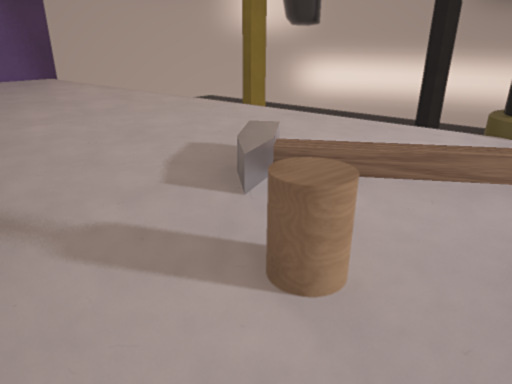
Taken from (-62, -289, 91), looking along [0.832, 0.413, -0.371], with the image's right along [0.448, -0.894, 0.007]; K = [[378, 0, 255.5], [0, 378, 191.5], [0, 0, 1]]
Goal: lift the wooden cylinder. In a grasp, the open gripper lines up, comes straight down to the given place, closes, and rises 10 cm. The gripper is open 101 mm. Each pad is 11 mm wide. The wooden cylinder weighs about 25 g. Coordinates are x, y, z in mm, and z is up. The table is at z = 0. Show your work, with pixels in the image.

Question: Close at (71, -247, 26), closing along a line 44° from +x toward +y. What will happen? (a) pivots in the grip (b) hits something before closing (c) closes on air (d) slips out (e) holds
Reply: Open fingertips: (267, 175) and (386, 287)
Their height above the table: 26 mm
Way in: clear.
The fingers overlap it by 19 mm from their tips.
Width at the pads: 33 mm
Once gripped, the pads press on it head-on.
Weight: about 25 g
Center of mass: (309, 223), 0 mm horizontally from the middle of where it's gripped
The pads can hold that.
Answer: e
